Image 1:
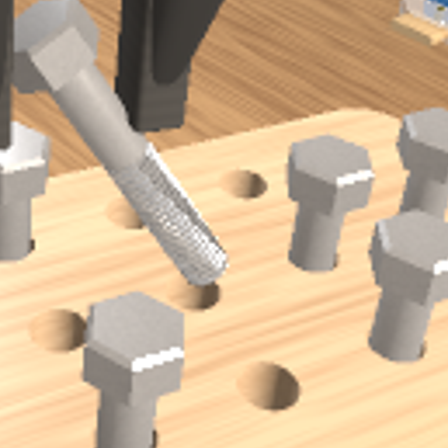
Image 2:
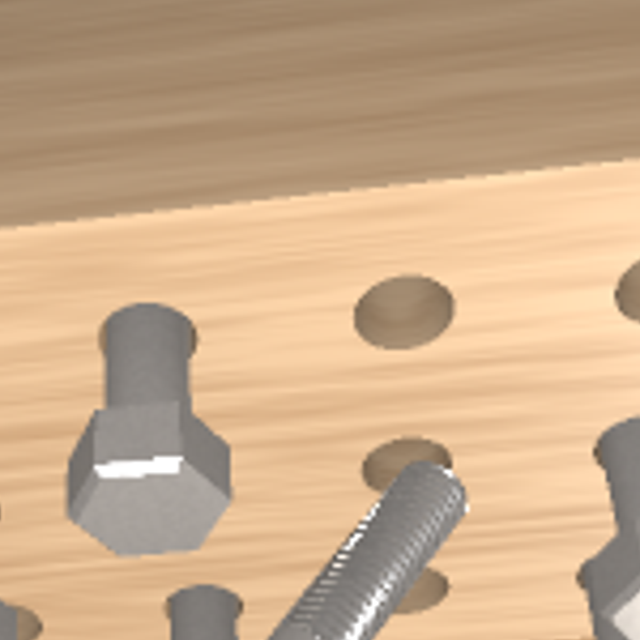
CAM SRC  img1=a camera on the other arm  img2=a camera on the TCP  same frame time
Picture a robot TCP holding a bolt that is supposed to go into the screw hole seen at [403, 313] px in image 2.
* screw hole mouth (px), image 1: [130, 212]
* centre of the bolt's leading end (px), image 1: [207, 267]
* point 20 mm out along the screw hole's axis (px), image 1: [139, 118]
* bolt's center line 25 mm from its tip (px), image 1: [131, 162]
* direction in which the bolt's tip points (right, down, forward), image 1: [0.51, 0.72, 0.47]
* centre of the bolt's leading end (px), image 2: [433, 491]
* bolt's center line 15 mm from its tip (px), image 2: [365, 580]
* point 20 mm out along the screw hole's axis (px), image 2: [425, 483]
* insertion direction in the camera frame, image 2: [-0.02, -0.84, 0.54]
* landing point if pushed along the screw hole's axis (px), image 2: [430, 463]
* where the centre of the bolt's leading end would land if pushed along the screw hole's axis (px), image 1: [204, 285]

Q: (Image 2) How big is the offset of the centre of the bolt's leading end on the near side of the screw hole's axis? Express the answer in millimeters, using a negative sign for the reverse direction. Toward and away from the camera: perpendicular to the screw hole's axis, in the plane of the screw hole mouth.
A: -21

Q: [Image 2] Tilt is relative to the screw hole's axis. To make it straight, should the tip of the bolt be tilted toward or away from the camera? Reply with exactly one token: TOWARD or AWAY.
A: TOWARD

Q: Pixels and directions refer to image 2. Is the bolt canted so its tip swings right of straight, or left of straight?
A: Right

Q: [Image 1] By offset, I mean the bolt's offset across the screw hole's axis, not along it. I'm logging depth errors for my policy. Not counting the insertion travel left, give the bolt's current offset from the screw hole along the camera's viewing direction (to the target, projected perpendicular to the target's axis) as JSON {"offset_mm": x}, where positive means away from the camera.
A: {"offset_mm": -16}

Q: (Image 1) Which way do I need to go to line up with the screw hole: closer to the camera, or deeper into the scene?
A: Deeper into the scene.
